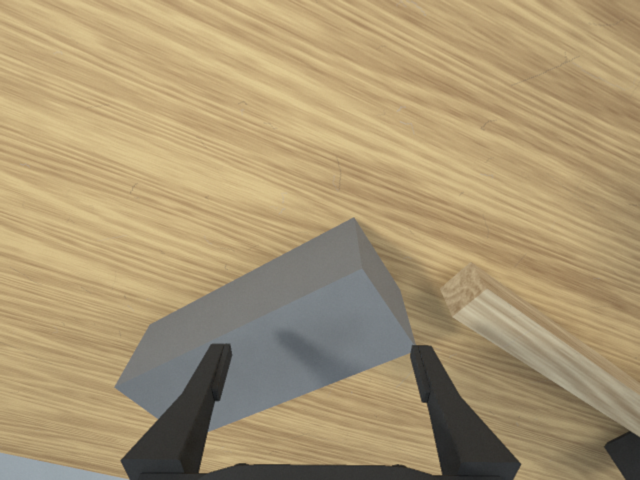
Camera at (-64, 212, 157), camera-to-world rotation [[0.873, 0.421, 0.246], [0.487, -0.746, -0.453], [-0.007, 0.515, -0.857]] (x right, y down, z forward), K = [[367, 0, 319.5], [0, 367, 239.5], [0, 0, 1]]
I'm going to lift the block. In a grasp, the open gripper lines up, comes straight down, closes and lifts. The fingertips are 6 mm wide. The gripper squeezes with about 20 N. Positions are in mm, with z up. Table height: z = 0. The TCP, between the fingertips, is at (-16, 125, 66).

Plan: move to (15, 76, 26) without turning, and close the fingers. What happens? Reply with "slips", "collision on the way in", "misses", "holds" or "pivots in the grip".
collision on the way in

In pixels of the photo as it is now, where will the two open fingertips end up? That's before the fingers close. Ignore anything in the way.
(266, 366) and (386, 367)

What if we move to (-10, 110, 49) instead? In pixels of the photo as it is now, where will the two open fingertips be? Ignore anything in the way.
(241, 342) and (393, 343)

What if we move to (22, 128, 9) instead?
(328, 282) and (452, 283)
